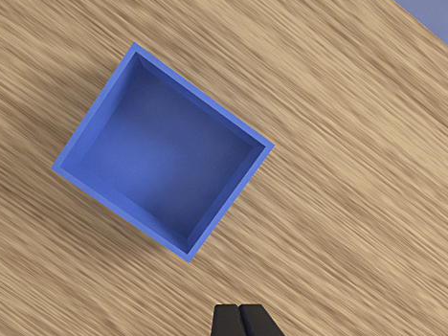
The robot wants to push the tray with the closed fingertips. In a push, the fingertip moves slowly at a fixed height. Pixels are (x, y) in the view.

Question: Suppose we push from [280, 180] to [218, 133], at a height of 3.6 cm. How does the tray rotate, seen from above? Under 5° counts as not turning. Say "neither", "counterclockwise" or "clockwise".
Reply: counterclockwise
